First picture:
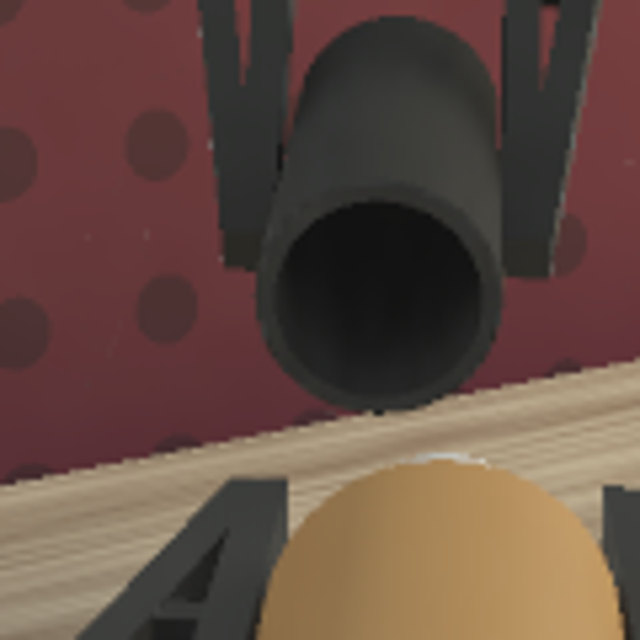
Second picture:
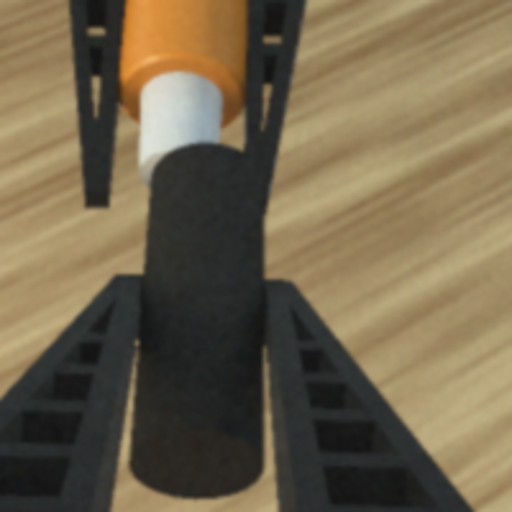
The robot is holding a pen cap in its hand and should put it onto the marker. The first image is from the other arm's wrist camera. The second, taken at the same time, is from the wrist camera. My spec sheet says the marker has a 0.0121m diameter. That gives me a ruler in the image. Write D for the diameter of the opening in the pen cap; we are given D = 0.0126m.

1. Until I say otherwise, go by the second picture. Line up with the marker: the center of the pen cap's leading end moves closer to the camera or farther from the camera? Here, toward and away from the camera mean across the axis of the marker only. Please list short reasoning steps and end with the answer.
The second picture: leading end at (208, 180), marker at (174, 227)
The first picture: leading end at (378, 300), marker at (445, 495)
Let g be the gap along the axis, d the offset away from the second picture's camera, and s the offset to the right in the second picture
s ≈ 4.2 mm
In the second picture it looks -6.3 mm out along the axis: 0.82 g + 0.58 d - 0.01 s = -6.3
In the first picture it looks 11.6 mm out along the axis: 0.3 g - 0.95 d - 0.01 s = 11.6
Solving: g = 0.8 mm, d = -12.0 mm
=> farther

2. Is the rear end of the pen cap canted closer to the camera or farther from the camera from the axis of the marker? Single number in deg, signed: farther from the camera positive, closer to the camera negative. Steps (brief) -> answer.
Leading end at (208, 180)
30 mm back along its center line: (200, 369)
If it were straight, that would be at (200, 382)
The difference has a component of 11.8 px closer to the camera
At about 4.15 px/mm, that's 11.8 / 4.15 = 2.8 mm
Its rear end leans asin(2.8 / 30) = 5° that way, so its leading end points farther from the camera
=> -5
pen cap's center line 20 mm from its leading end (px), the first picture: (389, 204)
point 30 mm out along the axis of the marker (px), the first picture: (449, 369)
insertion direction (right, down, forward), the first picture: [0.02, 0.28, -0.96]
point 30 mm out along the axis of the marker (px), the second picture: (164, 421)
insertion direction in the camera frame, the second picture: [0.00, -0.83, 0.56]
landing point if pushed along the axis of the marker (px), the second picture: (208, 175)
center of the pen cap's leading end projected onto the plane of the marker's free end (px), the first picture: (378, 303)

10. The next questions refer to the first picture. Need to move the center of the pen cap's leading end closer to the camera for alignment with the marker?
no

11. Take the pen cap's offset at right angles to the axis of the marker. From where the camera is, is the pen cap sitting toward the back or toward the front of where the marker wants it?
front

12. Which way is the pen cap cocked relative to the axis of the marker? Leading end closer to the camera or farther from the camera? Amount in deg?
5° farther
